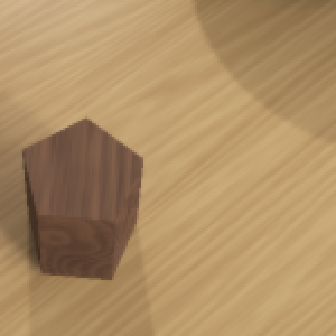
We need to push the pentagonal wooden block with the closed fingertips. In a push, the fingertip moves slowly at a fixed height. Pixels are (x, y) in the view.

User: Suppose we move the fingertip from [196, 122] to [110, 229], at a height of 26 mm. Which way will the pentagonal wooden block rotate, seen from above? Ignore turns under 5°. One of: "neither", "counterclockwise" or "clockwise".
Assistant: clockwise
